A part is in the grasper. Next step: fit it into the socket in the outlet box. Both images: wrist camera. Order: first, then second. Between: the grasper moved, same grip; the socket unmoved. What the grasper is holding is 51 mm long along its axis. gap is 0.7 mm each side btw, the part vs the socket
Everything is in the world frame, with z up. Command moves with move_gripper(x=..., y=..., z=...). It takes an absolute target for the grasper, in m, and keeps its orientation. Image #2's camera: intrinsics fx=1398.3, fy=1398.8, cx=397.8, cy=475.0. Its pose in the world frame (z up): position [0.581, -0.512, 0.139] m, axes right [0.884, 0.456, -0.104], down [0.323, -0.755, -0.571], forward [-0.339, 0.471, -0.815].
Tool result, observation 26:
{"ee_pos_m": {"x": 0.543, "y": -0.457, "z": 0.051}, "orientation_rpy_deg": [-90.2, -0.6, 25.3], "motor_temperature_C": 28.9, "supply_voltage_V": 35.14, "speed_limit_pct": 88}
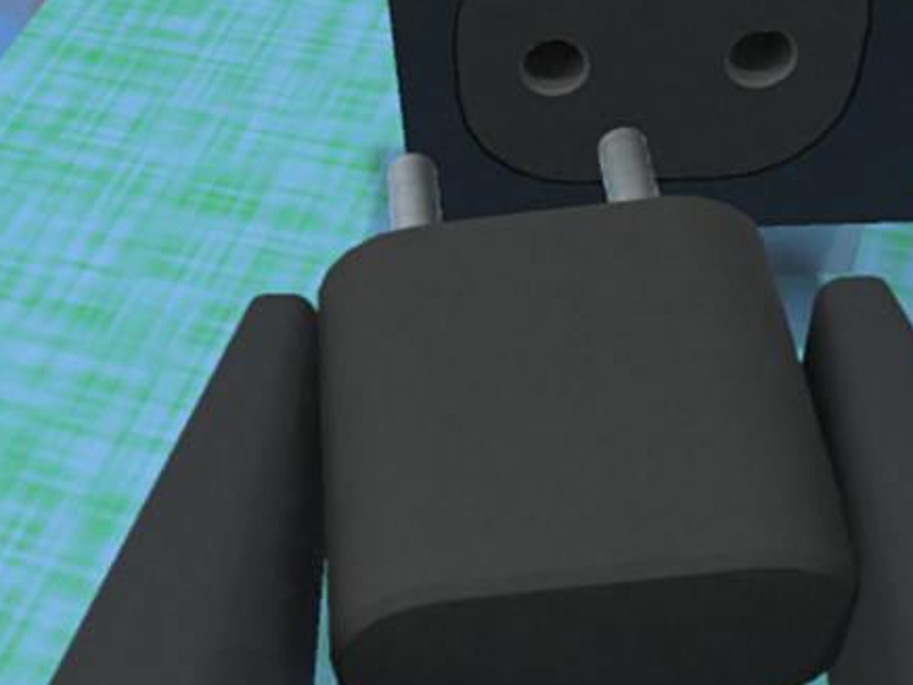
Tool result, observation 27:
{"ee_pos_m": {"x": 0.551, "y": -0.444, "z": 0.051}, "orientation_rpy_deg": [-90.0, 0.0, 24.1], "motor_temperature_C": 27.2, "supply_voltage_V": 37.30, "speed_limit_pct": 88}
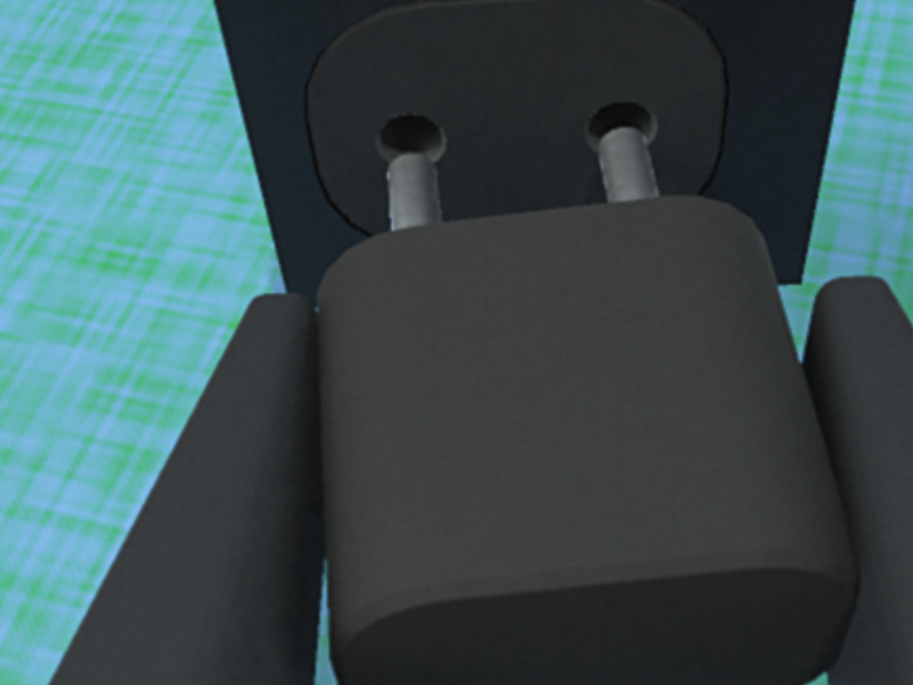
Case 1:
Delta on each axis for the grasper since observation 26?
{"x": 0.008, "y": 0.013, "z": 0.000}

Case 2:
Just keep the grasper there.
move_gripper(x=0.551, y=-0.444, z=0.051)
